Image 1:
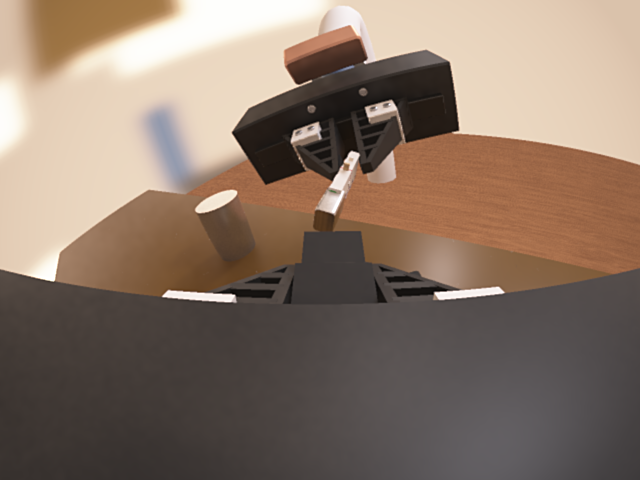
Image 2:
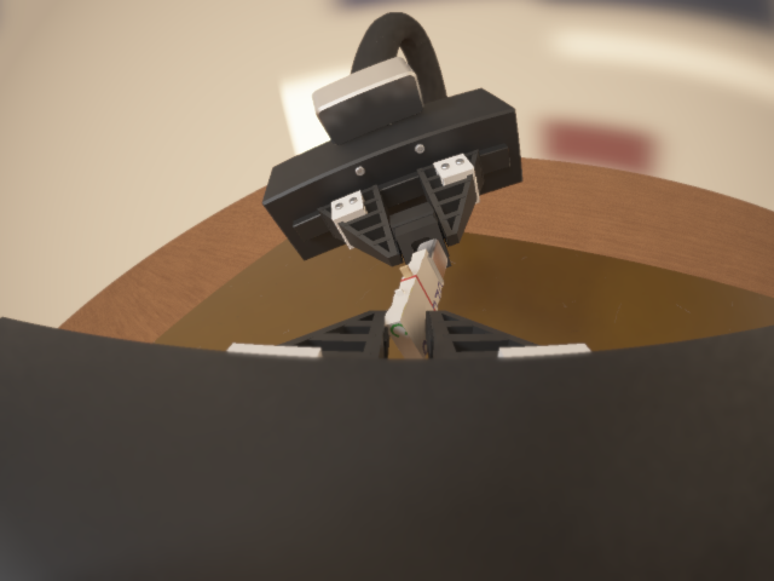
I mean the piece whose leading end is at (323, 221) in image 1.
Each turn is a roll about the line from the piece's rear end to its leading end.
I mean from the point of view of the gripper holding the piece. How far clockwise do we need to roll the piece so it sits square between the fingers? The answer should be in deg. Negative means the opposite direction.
28

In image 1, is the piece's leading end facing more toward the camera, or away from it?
Toward
